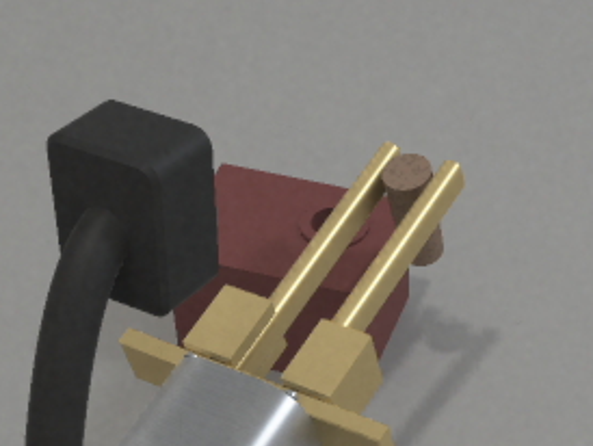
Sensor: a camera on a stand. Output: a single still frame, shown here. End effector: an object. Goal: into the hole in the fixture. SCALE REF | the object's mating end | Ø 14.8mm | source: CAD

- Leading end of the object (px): (422, 250)
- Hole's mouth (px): (333, 222)
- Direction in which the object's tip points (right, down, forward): [0.17, 0.55, 0.82]
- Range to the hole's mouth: 55.4 cm
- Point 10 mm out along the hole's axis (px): (333, 198)
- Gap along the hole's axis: 3 mm
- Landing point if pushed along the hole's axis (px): (422, 257)
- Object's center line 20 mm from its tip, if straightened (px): (423, 202)

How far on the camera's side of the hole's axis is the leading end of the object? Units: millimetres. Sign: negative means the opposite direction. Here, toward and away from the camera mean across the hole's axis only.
+19

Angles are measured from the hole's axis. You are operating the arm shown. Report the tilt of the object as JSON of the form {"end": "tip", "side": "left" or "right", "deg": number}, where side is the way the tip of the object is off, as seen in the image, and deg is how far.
{"end": "tip", "side": "right", "deg": 9}

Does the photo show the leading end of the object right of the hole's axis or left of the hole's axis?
Right

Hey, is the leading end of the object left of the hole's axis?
No

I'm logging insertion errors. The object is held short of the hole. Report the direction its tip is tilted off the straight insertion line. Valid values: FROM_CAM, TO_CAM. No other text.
FROM_CAM

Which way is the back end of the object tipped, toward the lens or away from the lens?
Toward the lens
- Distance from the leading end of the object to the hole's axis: 35 mm
